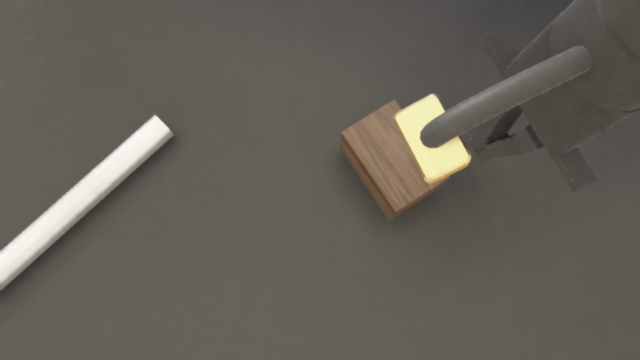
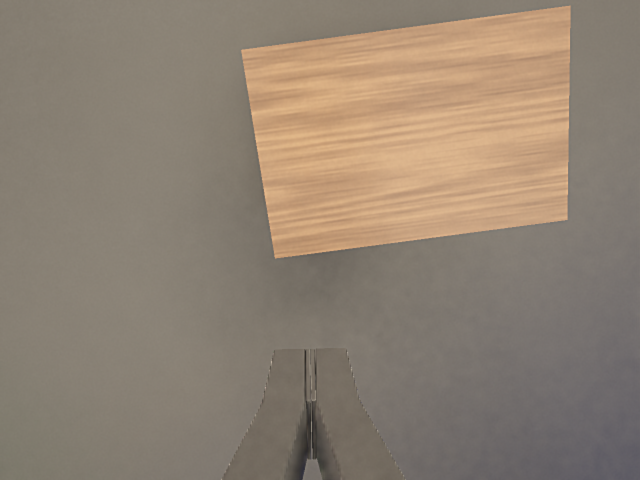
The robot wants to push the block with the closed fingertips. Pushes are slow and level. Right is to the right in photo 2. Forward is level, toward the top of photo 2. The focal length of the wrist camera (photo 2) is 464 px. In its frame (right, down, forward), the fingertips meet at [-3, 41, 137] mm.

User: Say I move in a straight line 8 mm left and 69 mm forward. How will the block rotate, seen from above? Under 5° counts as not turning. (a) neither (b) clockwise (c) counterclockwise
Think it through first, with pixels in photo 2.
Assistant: The push goes from [310, 377] to [279, 136].
In photo 2, it goes mostly up.
The center of mass is at [396, 135]. Projected to the push's height, it's at [409, 138].
The push's line passes left of the center of mass.
Pushing up, left of the center of mass, turns it clockwise.
Answer: b

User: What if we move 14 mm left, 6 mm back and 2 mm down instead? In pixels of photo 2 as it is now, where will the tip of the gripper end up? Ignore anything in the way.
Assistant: [265, 392]

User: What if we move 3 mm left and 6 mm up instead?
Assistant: [299, 389]

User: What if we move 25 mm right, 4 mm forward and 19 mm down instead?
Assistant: [386, 335]
